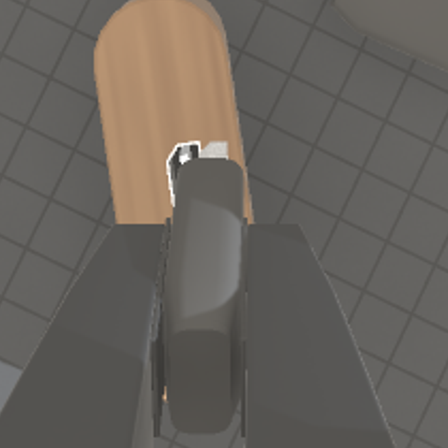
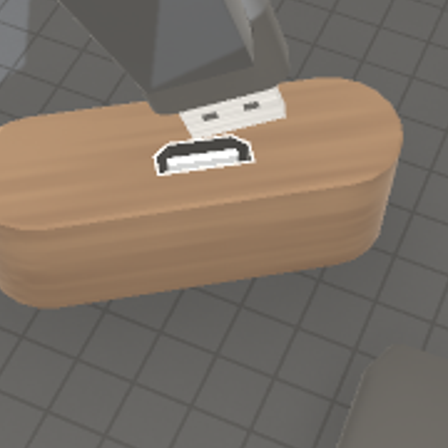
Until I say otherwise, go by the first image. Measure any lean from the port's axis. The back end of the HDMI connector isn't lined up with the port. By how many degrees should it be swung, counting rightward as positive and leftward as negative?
+1.6°

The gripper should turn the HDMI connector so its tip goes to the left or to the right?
So the tip goes to the left.

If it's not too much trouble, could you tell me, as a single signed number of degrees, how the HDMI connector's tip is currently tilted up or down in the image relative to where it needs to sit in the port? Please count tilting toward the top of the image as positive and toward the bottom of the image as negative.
+19.8°

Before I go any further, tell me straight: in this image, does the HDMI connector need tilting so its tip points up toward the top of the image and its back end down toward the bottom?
No

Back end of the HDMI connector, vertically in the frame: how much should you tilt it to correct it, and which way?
19.8°, up

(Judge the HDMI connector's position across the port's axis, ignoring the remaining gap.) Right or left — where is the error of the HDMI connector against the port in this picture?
Right

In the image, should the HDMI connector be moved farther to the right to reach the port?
No

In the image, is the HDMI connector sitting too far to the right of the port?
Yes

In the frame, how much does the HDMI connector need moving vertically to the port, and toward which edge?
4.9 mm, toward the bottom edge

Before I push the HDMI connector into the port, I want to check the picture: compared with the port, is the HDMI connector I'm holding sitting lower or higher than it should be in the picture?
higher

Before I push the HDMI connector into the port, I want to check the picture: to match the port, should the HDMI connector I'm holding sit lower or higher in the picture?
lower

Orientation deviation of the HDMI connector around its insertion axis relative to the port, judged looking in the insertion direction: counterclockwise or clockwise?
clockwise

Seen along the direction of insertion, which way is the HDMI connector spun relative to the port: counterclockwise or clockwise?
It's spun clockwise.

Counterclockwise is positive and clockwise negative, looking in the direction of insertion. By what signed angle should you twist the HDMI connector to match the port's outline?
+8.4°
